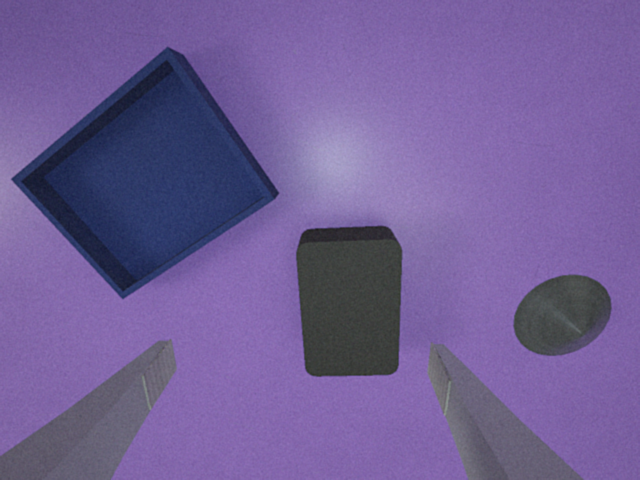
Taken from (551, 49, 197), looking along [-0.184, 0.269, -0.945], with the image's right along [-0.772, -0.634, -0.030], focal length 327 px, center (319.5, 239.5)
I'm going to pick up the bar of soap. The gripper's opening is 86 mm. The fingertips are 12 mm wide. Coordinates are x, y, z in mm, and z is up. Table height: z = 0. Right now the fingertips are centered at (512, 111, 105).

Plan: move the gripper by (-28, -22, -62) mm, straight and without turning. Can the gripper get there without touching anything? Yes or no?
Yes

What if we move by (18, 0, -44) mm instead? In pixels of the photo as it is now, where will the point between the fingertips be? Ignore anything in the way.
(278, 270)
